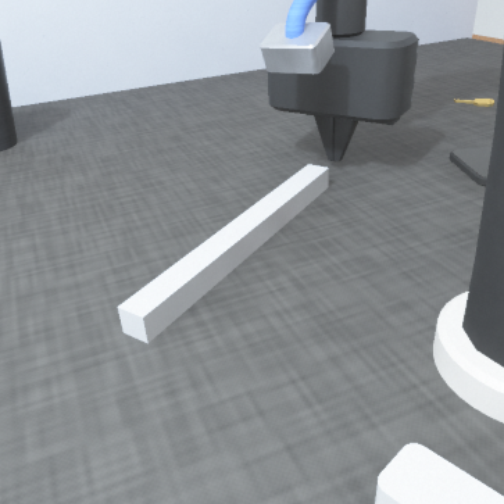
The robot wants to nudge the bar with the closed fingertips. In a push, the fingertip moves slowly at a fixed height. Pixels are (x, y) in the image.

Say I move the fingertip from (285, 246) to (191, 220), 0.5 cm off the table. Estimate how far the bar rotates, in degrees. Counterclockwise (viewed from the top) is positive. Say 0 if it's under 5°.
29
